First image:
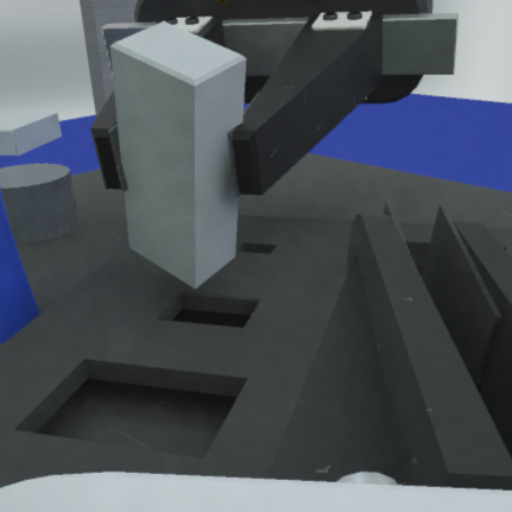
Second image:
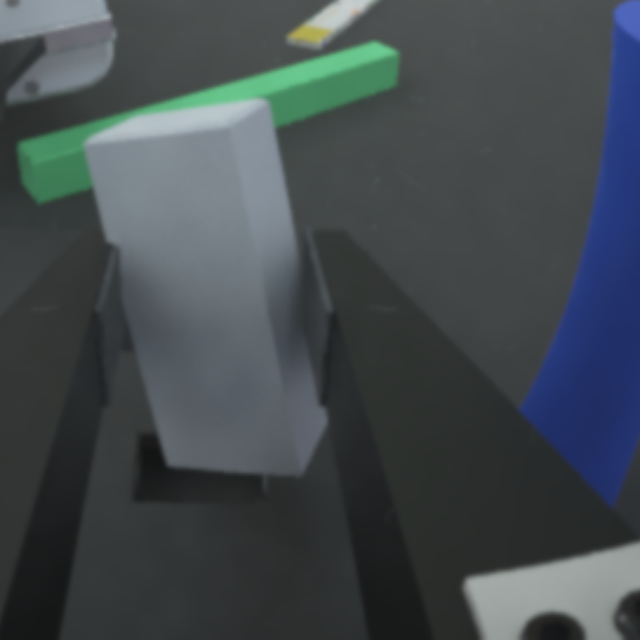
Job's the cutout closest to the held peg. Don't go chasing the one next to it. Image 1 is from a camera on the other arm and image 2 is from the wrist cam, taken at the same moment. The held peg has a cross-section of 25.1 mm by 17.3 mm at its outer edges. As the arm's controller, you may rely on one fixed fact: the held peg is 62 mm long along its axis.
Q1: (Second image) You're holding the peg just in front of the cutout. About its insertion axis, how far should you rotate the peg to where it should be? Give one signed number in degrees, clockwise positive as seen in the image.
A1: -21°
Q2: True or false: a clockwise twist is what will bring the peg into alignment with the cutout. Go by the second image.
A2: False
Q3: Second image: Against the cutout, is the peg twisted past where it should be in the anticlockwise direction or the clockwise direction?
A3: clockwise
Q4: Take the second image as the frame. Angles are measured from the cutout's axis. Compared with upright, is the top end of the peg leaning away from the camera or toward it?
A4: away
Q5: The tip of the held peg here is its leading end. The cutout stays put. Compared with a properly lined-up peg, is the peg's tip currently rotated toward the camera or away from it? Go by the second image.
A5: The tip is rotated 18° toward the camera.
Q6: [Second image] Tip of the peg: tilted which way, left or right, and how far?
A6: 12° to the right
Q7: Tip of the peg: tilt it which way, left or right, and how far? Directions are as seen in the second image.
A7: 12° to the left
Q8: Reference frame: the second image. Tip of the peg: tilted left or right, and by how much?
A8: Right by 12°
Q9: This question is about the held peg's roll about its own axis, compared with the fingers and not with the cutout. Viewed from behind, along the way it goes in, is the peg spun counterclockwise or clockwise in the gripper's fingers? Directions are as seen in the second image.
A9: clockwise
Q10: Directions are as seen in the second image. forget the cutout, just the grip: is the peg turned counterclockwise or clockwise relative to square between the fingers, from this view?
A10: clockwise
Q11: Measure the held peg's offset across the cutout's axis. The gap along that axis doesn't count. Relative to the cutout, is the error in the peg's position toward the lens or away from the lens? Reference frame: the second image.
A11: Toward the lens
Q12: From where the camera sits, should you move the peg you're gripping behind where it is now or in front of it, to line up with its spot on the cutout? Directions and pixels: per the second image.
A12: Behind
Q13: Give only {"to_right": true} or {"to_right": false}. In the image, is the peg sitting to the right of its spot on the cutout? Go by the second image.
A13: {"to_right": true}
